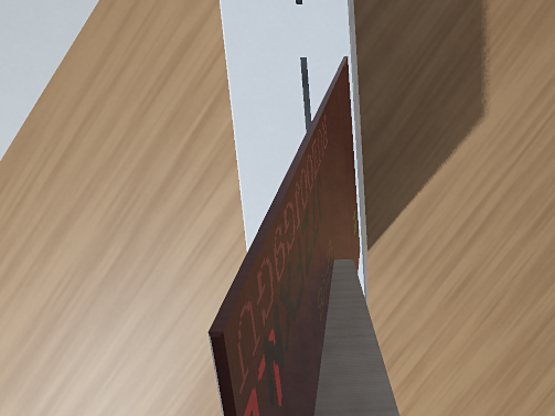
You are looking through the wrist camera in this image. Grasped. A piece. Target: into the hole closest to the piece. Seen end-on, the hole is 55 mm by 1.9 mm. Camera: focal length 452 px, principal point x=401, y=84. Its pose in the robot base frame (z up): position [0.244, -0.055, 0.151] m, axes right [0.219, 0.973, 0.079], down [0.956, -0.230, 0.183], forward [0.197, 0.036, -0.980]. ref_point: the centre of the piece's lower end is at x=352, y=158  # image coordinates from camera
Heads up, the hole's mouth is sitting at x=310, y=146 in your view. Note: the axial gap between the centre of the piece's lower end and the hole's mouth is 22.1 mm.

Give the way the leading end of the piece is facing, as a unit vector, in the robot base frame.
[-0.06, 0.07, -1.00]

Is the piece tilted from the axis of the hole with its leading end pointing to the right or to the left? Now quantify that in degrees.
right, 2 degrees

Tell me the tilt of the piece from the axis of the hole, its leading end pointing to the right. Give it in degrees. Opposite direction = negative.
2

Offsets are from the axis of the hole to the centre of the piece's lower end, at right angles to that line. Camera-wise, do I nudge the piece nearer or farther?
farther

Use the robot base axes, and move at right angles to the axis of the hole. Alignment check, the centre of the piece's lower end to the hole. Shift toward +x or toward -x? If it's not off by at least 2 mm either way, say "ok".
ok

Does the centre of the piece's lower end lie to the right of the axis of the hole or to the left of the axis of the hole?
right

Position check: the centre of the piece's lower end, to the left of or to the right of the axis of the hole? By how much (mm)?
right, 12.2 mm

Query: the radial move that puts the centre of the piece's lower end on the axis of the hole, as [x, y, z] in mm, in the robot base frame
[0.7, -14.0, 0.0]

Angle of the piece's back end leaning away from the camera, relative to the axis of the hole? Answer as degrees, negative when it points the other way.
5

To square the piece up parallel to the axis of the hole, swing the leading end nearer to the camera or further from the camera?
further

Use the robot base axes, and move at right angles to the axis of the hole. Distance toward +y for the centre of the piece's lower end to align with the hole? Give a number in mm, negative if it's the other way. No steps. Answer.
-14.0
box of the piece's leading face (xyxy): [344, 61, 360, 245]
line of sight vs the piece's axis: 24 degrees
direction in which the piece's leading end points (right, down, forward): [-0.03, -0.25, 0.97]
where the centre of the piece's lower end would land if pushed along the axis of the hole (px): x=354, y=133
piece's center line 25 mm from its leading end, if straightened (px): x=349, y=200
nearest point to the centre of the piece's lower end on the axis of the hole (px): x=300, y=173
